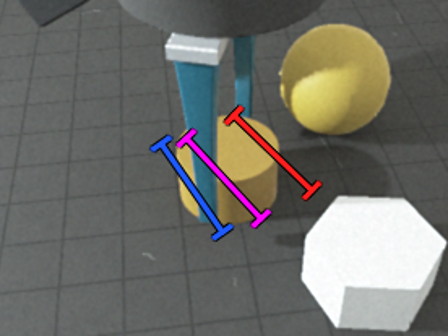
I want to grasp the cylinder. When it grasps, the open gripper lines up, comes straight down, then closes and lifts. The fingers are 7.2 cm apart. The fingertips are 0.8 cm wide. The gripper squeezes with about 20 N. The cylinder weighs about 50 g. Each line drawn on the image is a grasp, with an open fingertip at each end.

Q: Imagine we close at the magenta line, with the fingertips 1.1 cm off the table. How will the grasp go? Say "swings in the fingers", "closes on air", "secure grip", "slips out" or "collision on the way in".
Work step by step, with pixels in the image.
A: Open fingertips: (186, 138) and (260, 218)
Way in: clear.
The fingers overlap it by 1.8 cm from their tips.
Width at the pads: 4.8 cm
Once gripped, the pads press on it head-on.
Weight: about 50 g
Center of mass: (228, 168), 0.4 cm horizontally from the middle of where it's gripped
The pads can hold that.
Answer: secure grip
